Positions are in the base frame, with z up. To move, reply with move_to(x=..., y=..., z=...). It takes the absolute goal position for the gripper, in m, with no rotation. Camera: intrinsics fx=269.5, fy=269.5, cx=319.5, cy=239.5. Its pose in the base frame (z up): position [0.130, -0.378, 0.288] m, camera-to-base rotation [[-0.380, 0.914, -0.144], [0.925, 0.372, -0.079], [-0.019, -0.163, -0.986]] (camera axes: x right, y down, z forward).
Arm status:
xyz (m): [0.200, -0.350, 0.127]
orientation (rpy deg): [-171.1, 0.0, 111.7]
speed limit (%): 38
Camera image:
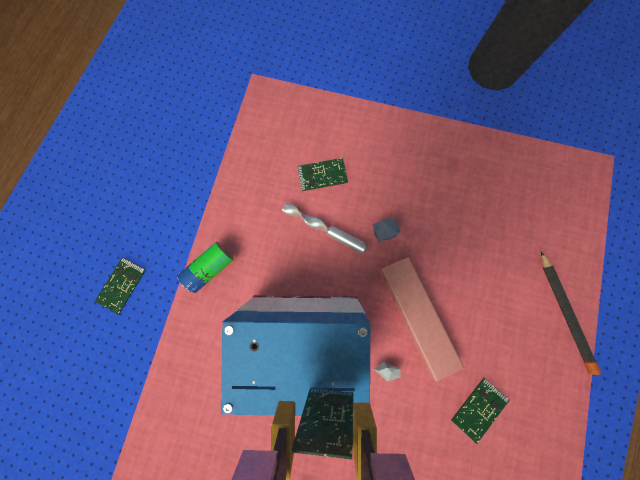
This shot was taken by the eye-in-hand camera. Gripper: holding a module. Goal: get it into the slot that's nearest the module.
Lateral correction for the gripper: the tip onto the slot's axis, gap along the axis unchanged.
move_to(x=0.200, y=-0.349, z=0.127)
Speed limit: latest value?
38%
